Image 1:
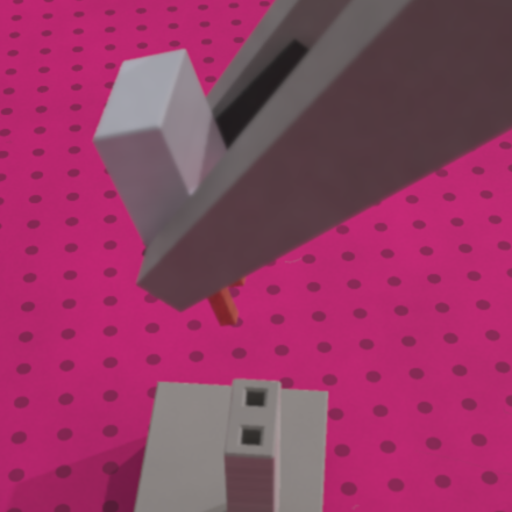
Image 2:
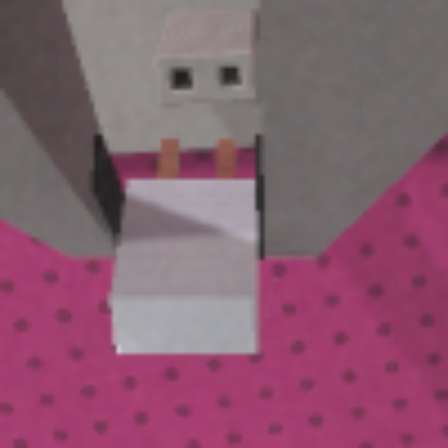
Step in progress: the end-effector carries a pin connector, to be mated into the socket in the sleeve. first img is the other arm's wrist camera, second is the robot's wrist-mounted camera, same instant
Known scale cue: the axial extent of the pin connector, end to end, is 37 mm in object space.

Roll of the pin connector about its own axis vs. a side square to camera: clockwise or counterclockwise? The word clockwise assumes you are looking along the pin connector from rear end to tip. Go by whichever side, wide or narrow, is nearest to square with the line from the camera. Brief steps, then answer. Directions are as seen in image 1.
Across its tip, its midline runs from [226, 300] to [241, 299]
Square to the camera, that would run from [226, 303] to [241, 296]
So it's rolled about 25° clockwise
=> Clockwise
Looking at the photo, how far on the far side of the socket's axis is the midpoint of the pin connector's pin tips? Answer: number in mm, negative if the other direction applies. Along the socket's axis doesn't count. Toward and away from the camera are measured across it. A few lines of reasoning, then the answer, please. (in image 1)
Image 1: tip at [233, 299], socket at [253, 416]
Image 2: tip at [199, 145], socket at [206, 78]
Let g be the gap along the axis, d the offset away from image 1's camera, and s the offset to the right in image 1
s ≈ -2.6 mm
In image 1 it looks 17.1 mm out along the axis: 0.62 g + 0.79 d + 0.01 s = 17.1
In image 2 it looks 0.4 mm across the axis (right is positive): -0.95 d - 0.32 s = 0.4
Solving: g = 27.0 mm, d = 0.5 mm
=> 0.5
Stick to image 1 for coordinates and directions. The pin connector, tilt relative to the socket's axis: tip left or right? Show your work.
Tip at [233, 299]
30 mm back along its center line: [160, 138]
If it were straight, that would be at [228, 137]
The difference has a component of 68.1 px left
At about 7.77 px/mm, that's 68.1 / 7.77 = 8.8 mm
Its rear end leans asin(8.8 / 30) = 17° that way, so its tip points right
=> Right
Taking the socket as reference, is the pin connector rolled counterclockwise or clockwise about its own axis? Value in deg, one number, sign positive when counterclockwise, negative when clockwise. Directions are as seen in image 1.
-3
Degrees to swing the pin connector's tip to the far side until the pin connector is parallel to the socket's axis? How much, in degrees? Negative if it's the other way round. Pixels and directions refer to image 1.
4
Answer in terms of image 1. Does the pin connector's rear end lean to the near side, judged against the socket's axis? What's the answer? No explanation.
No
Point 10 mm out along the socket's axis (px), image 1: [252, 376]
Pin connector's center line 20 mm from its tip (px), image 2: [192, 234]
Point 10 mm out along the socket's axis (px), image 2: [203, 95]
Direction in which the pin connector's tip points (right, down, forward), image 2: [0.00, -0.66, 0.75]
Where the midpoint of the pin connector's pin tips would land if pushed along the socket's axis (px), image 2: [206, 94]
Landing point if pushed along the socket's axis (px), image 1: [237, 414]
